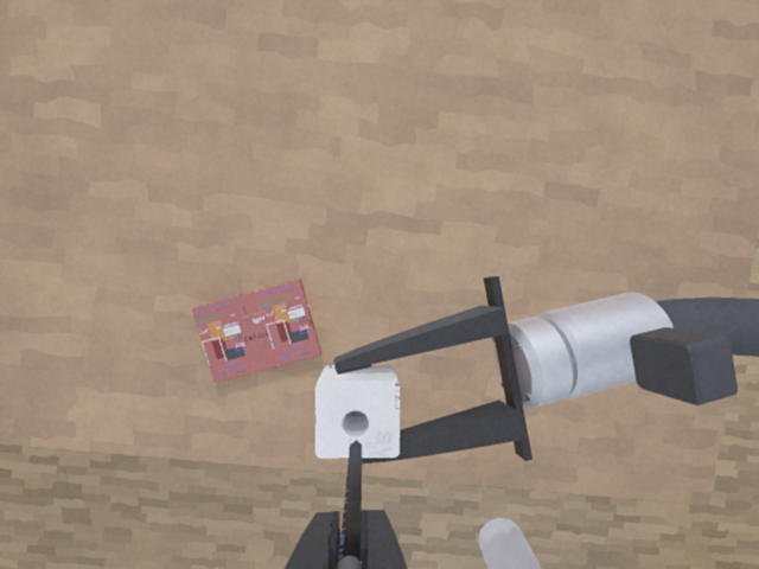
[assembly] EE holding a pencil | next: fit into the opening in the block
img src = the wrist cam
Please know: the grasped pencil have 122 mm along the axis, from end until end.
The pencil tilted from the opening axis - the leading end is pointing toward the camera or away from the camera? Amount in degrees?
0°
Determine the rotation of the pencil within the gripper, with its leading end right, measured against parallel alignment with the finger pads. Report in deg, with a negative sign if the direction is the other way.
0
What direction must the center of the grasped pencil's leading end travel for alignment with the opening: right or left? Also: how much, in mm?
Left, 1.1 mm
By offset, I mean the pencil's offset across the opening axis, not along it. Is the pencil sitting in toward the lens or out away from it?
out
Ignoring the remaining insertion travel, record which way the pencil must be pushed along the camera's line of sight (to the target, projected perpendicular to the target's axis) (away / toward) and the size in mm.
Toward, 7.5 mm
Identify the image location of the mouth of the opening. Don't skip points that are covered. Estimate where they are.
[355, 424]
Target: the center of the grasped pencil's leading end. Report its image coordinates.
[356, 439]
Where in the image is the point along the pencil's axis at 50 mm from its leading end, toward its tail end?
[354, 479]
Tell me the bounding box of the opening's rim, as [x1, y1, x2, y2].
[342, 411, 368, 437]
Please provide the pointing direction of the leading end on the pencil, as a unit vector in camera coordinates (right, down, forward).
[-0.03, 0.00, 1.00]
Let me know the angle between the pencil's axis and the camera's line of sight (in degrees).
20°
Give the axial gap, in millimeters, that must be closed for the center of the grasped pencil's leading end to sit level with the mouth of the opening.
2.8 mm
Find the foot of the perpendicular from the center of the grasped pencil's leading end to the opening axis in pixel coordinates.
[355, 426]
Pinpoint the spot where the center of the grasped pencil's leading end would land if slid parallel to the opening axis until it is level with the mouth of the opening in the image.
[356, 437]
